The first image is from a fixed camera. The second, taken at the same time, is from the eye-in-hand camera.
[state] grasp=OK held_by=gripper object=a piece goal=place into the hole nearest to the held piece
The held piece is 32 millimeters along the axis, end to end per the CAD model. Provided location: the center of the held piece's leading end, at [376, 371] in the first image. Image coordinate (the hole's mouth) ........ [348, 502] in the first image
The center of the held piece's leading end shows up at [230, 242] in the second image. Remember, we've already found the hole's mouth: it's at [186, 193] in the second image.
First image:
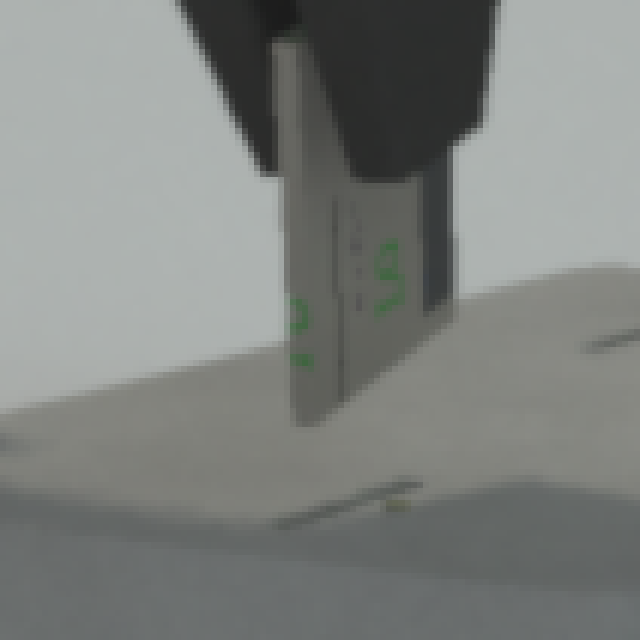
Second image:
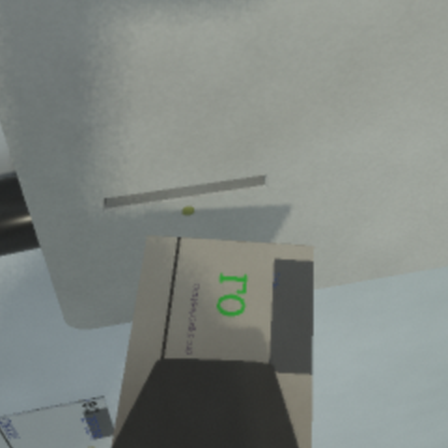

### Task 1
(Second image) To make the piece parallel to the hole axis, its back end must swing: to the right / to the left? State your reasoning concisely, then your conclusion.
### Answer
Leading end at [230, 242]
10 mm back along its center line: [224, 310]
If it were straight, that would be at [242, 306]
The difference has a component of 18.7 px to the left
At about 7.43 px/mm, that's 18.7 / 7.43 = 2.5 mm
Its back end leans asin(2.5 / 10) = 14° that way, so its leading end points to the right
Answer: right

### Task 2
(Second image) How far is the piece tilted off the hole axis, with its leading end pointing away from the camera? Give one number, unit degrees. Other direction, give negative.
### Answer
-5
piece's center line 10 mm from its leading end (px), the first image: [371, 256]
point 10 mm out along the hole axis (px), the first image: [348, 379]
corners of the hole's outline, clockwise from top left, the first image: [256, 525], [407, 477], [435, 480], [286, 528]
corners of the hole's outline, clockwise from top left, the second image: [103, 199], [266, 176], [265, 186], [105, 210]
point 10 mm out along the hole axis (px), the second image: [195, 249]
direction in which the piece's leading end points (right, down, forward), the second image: [0.04, -0.76, 0.65]
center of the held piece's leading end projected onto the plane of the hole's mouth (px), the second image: [220, 187]
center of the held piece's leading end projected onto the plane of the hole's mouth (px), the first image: [376, 491]
